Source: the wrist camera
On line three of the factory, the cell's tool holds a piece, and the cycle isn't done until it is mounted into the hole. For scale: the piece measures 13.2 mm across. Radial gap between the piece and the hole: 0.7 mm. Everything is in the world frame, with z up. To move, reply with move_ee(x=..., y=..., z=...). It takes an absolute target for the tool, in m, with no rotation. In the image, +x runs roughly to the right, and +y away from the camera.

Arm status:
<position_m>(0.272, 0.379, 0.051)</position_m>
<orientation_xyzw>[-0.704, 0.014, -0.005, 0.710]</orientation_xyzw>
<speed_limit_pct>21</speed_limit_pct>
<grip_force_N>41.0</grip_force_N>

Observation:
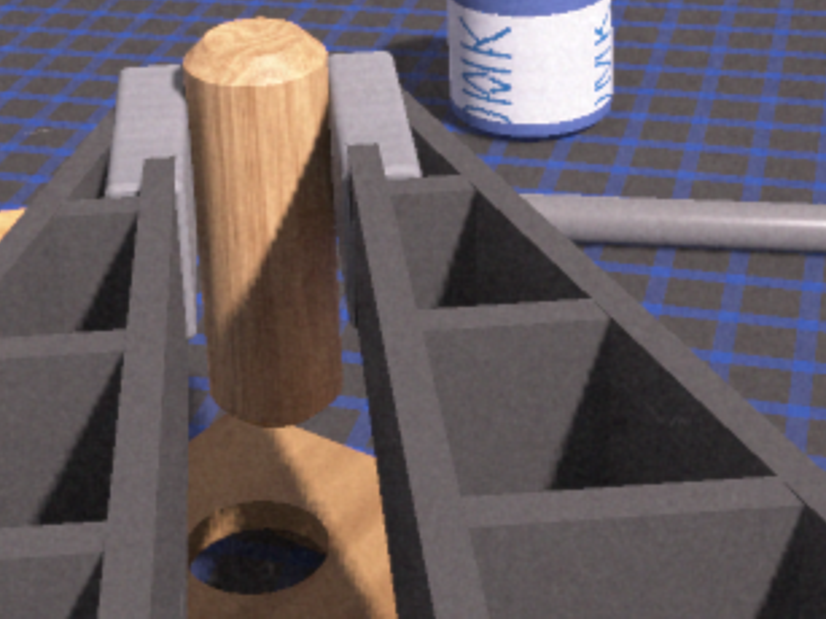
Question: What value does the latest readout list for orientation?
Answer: [-0.704, 0.014, -0.005, 0.710]
